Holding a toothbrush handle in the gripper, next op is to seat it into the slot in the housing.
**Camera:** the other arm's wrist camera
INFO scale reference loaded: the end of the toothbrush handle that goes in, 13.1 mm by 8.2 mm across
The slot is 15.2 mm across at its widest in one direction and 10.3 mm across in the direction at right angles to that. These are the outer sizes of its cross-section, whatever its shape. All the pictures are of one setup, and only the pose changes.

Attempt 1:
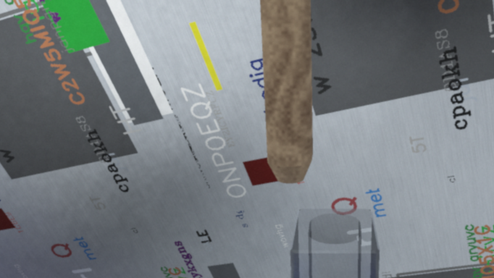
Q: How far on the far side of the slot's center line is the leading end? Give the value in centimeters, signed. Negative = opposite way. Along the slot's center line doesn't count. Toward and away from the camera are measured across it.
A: 0.10

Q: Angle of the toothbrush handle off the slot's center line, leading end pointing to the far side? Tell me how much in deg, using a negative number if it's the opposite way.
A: 0

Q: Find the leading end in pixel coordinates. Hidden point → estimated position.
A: (291, 177)

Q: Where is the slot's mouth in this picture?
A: (334, 227)

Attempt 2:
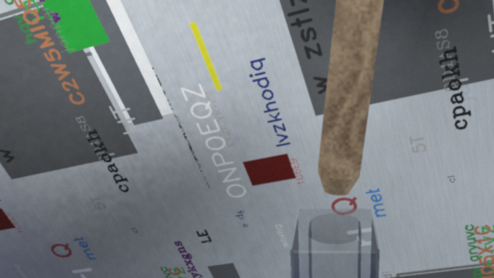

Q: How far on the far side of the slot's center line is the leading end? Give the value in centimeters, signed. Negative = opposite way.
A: 0.45

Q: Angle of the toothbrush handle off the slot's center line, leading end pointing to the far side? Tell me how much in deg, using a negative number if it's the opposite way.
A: -2

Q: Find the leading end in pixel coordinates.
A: (336, 189)

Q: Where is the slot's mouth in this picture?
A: (334, 227)

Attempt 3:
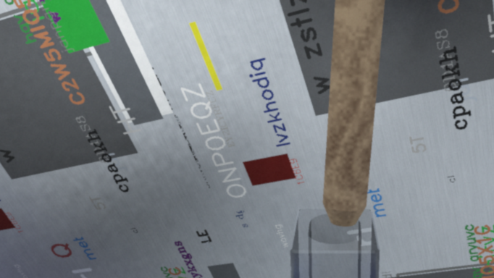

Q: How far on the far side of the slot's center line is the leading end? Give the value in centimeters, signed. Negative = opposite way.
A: -0.10

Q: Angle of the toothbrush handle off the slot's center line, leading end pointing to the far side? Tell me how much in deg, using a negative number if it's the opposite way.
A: -2

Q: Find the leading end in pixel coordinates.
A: (343, 219)

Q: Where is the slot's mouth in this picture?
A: (334, 227)
